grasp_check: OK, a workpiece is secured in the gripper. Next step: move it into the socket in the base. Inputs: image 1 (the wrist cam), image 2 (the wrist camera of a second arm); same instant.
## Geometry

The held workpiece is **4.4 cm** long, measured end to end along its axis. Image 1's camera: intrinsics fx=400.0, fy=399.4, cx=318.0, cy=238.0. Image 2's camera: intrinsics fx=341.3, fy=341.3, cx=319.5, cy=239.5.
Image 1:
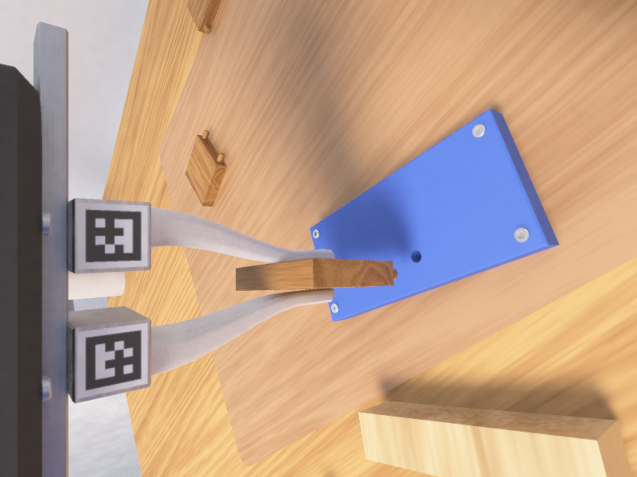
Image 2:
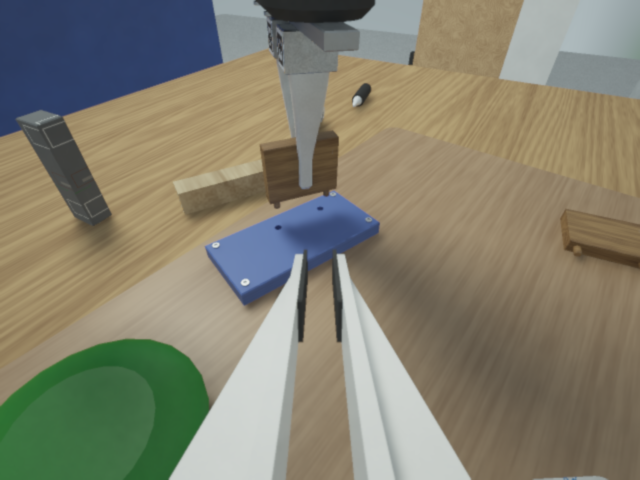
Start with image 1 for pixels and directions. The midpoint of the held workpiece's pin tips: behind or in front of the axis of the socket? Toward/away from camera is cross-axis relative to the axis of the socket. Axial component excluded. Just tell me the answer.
behind
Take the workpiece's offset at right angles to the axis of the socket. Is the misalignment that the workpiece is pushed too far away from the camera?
Yes
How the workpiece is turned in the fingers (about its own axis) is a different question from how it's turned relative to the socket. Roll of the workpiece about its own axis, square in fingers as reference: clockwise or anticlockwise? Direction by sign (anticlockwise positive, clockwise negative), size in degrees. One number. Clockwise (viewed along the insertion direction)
7
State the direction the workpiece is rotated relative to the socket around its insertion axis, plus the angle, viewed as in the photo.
clockwise, 15°
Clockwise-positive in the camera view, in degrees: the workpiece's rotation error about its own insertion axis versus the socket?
15°
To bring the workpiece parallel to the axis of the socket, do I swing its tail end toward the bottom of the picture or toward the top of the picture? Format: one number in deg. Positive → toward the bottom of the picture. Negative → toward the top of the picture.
3
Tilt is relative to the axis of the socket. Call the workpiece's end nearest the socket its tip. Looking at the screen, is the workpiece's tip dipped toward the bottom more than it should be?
Yes
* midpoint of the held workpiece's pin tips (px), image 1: (360, 276)
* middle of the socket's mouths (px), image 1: (384, 270)
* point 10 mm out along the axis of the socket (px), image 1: (367, 271)
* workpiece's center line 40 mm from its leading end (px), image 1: (279, 276)
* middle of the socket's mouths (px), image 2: (299, 217)
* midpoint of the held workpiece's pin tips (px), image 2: (302, 201)
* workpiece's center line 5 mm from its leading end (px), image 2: (302, 195)
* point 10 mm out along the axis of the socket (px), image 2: (299, 205)
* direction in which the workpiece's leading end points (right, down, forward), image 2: [-0.01, 0.71, 0.70]
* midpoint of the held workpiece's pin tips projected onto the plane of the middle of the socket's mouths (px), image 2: (302, 215)
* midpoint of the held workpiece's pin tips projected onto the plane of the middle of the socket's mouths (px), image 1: (379, 275)
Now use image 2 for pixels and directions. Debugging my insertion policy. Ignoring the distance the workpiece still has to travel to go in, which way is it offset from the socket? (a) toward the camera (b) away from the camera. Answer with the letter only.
b
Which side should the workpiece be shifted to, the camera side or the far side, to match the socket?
The camera side, 2.6 mm.
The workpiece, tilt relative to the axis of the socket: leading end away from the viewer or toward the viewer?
away
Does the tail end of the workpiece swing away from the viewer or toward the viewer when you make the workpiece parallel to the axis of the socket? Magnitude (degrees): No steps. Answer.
away, 3 deg
